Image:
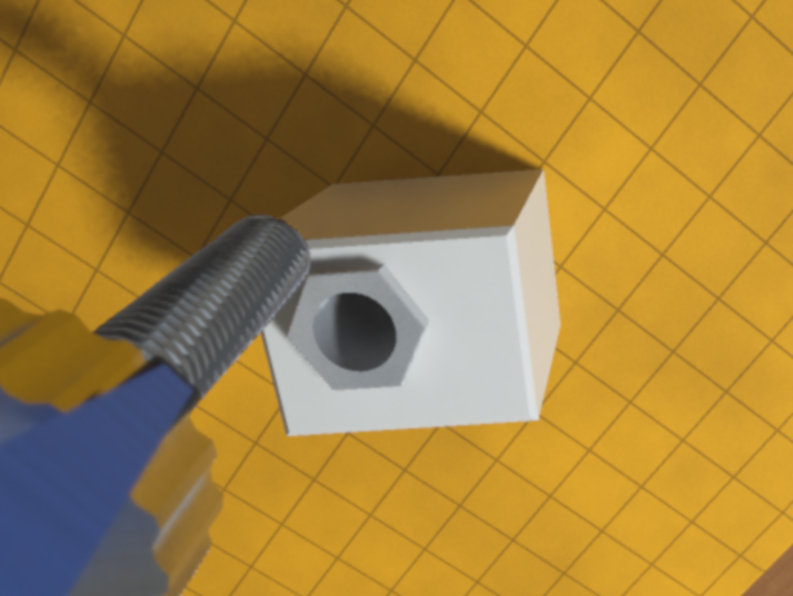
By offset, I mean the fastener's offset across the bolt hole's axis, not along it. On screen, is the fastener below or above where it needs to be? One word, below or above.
above
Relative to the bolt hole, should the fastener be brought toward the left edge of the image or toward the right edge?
It should be brought toward the right edge.
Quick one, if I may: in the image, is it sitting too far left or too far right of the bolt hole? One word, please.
left
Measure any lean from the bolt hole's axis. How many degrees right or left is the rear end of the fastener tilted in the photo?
3° right.
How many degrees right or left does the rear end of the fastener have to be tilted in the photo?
3° left.
